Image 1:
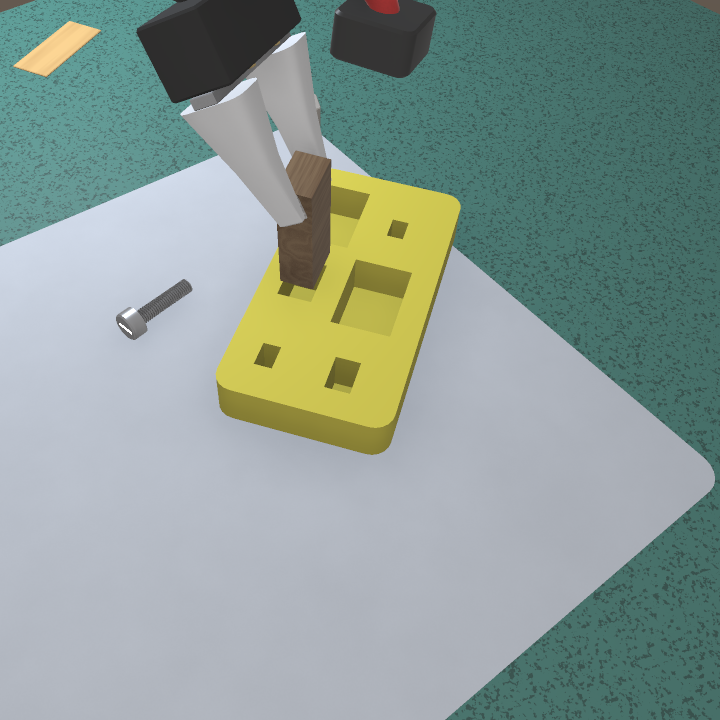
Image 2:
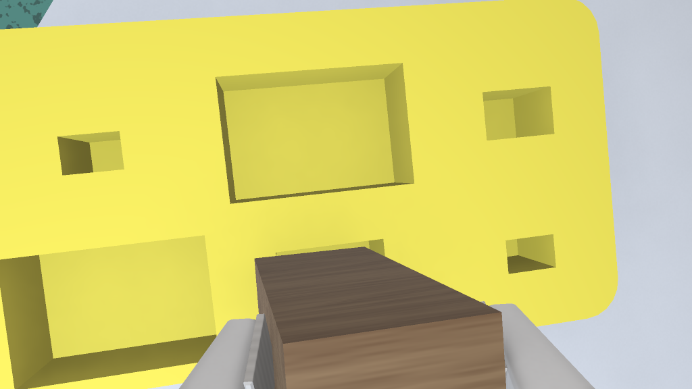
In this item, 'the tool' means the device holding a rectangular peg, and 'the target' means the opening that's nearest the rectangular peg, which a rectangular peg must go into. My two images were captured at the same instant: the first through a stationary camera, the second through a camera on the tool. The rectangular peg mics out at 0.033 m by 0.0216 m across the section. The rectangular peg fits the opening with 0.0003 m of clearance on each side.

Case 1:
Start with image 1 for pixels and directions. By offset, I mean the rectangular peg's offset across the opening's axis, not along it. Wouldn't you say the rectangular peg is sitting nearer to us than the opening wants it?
No
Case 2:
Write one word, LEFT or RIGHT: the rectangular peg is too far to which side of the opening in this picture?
RIGHT
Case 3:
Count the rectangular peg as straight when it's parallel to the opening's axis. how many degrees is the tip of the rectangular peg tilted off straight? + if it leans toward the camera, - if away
-4°
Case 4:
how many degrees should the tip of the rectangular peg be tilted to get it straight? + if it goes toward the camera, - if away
+4°
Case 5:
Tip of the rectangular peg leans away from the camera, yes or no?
Yes
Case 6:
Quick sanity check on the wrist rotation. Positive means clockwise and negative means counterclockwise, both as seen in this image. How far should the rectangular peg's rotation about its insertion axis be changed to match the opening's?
-2°
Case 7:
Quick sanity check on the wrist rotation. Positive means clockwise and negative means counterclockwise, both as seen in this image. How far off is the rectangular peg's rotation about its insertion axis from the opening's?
2°
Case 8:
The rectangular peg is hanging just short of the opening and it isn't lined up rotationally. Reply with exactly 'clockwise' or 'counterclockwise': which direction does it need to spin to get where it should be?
counterclockwise
